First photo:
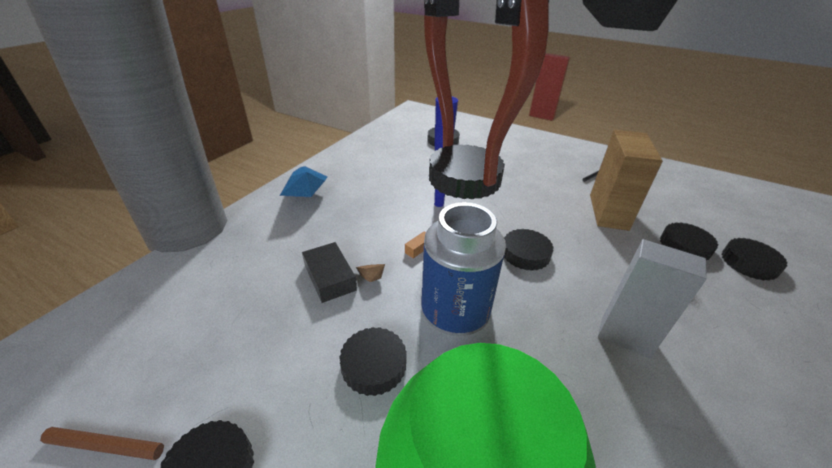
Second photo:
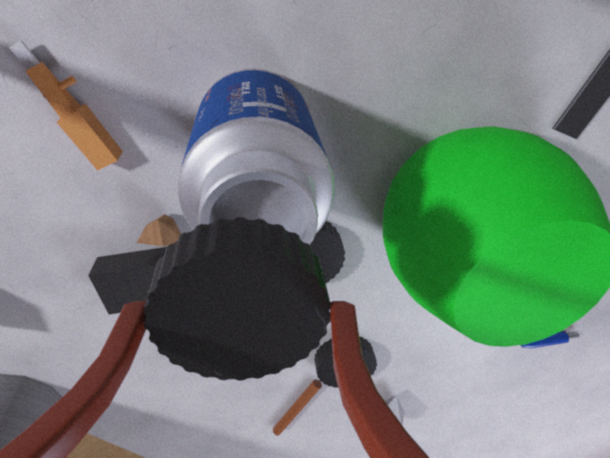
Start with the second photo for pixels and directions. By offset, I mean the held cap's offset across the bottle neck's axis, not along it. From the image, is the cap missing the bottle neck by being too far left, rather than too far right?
Yes

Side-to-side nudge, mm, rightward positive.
5.9 mm

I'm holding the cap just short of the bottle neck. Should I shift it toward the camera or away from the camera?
I should shift it toward the camera.

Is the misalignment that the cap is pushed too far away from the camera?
Yes

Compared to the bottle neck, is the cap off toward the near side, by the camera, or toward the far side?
Toward the far side, 2.8 mm.
